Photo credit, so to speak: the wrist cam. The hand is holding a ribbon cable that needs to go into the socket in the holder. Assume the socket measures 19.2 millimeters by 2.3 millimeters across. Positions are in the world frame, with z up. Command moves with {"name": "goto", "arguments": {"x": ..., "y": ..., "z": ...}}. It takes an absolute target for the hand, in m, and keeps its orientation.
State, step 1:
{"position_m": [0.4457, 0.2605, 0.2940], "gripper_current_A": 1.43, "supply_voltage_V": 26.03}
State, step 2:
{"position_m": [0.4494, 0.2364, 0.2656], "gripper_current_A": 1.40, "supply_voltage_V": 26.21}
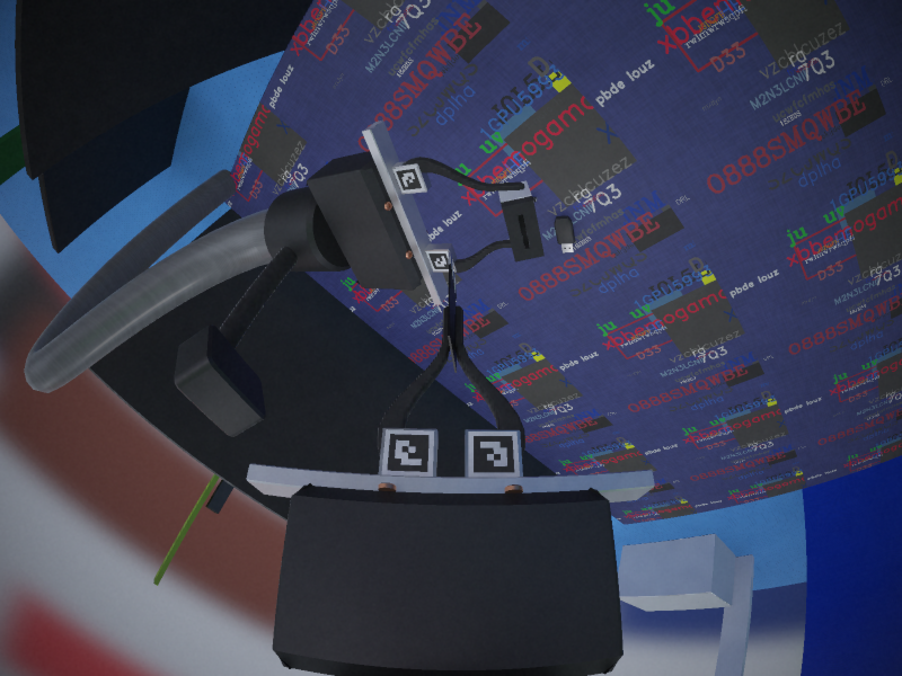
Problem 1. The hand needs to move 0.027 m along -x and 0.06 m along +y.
{"name": "goto", "arguments": {"x": 0.4224, "y": 0.2964, "z": 0.2656}}
